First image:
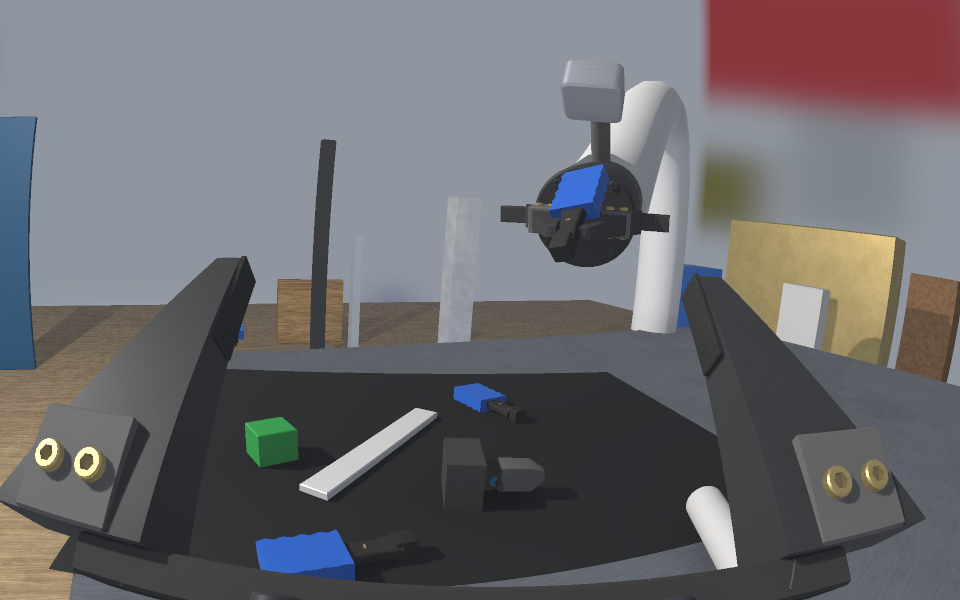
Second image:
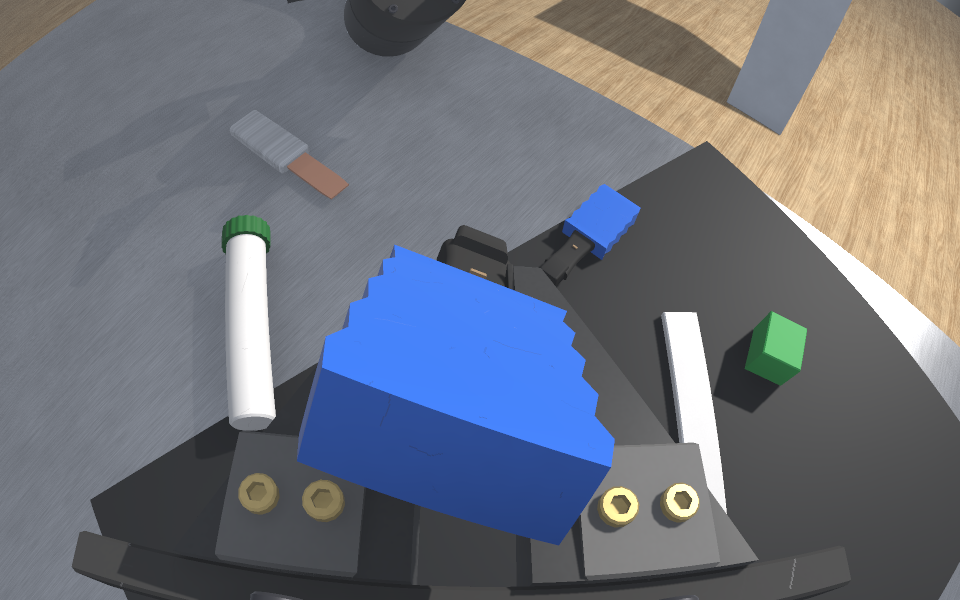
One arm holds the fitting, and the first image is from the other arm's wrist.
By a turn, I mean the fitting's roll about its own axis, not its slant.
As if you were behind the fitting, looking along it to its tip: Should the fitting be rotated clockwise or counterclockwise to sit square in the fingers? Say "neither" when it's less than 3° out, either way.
counterclockwise

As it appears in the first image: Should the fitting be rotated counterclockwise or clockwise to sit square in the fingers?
clockwise
